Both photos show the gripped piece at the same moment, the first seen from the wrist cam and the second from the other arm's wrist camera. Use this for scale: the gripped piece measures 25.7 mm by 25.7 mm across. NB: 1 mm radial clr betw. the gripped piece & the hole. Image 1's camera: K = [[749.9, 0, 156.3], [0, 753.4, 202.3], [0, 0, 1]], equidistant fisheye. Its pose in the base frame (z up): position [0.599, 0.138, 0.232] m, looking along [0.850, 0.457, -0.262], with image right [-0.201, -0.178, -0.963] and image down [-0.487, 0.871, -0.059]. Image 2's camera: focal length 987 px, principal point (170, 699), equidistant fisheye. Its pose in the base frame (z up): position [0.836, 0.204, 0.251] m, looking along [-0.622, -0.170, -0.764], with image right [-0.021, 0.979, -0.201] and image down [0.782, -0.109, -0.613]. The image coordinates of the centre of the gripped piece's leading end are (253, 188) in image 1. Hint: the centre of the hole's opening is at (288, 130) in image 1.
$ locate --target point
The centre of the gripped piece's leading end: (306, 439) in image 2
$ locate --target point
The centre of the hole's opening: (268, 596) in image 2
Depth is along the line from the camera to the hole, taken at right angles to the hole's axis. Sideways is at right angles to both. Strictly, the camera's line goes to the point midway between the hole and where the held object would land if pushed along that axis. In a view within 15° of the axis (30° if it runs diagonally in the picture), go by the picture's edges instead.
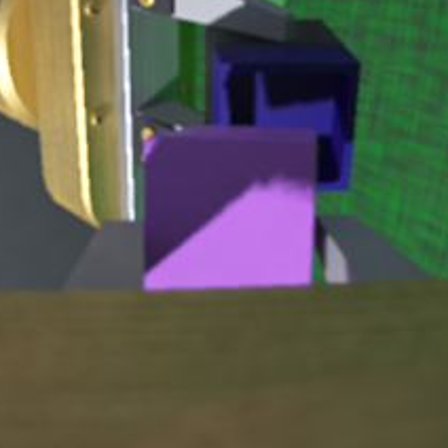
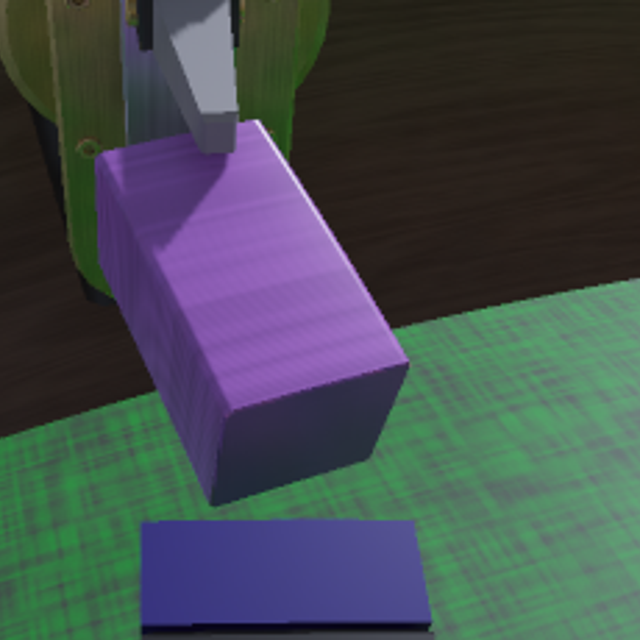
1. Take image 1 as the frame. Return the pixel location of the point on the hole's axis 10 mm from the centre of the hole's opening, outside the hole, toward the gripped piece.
(296, 147)
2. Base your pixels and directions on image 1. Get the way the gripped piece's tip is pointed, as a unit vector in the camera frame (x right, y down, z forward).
[0.21, -0.13, 0.97]
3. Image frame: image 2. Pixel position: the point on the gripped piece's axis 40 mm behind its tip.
(194, 227)
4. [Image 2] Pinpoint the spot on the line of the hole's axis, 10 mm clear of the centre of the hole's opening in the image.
(263, 535)
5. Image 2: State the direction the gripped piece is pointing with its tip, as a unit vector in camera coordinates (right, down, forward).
[0.36, 0.90, -0.24]
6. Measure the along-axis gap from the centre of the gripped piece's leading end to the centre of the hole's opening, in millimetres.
18.1 mm
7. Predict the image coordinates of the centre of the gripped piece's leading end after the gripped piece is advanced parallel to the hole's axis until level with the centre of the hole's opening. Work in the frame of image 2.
(320, 548)
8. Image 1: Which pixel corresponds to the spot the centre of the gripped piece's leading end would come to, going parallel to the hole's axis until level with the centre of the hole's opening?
(242, 152)
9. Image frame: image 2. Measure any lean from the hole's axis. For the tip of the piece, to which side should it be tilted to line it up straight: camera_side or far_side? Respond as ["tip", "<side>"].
["tip", "camera_side"]
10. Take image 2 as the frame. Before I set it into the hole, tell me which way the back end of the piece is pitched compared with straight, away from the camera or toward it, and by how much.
Toward the camera by 16°
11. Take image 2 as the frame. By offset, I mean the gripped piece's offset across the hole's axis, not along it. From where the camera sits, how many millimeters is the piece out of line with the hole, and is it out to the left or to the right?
7.1 mm, to the right
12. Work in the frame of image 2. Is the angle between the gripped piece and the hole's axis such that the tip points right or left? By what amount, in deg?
right, 18°
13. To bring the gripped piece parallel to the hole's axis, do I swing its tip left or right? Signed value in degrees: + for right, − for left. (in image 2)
-18
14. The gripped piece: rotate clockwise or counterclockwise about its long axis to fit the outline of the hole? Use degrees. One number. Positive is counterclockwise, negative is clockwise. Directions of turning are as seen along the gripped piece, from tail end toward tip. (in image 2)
0
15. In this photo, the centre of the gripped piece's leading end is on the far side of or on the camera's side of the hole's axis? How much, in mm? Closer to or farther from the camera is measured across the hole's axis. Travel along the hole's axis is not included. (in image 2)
camera's side, 9.5 mm
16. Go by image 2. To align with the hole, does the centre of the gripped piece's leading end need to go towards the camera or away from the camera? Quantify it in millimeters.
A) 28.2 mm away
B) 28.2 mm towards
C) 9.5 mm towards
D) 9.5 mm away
D
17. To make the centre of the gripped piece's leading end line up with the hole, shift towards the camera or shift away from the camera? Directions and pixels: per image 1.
towards
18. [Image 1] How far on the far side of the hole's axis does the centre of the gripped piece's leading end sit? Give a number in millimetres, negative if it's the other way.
1.3
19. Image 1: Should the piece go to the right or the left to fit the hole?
It should go to the right.
